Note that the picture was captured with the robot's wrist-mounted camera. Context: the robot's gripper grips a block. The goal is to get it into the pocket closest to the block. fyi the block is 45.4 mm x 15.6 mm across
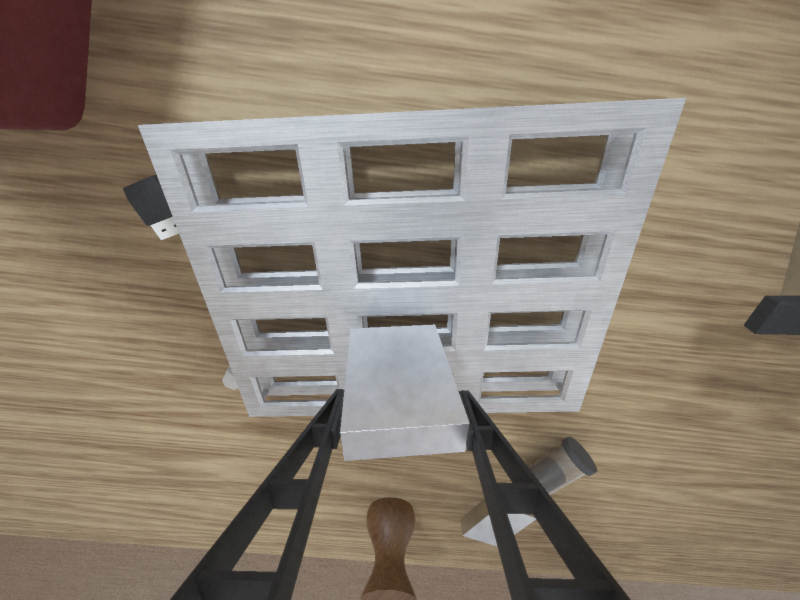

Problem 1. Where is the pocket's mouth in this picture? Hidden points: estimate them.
(407, 333)

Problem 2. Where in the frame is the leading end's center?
(393, 338)

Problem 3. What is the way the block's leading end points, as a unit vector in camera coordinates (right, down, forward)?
[-0.08, -0.47, 0.88]

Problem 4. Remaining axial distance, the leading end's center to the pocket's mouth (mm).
9.1 mm

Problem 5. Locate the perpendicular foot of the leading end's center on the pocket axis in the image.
(408, 343)

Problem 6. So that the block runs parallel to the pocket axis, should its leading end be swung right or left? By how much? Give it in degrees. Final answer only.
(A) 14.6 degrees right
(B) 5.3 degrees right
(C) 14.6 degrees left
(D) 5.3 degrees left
B

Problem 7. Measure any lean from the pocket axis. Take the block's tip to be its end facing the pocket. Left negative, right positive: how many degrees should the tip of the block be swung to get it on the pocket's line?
5.3°

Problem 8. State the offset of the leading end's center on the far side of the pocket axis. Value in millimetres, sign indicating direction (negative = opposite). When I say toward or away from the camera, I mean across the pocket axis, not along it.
-3.3

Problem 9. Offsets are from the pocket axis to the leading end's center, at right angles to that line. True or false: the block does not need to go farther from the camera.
False

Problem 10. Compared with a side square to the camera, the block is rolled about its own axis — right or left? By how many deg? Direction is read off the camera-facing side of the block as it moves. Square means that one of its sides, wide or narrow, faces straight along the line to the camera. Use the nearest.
4.9 degrees right

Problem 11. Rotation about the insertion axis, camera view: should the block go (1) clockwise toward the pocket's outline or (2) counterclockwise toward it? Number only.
2

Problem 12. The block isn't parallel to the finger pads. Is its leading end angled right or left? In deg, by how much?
5.6 degrees left

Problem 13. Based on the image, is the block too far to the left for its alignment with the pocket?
Yes

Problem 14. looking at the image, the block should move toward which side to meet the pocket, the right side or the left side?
the right side
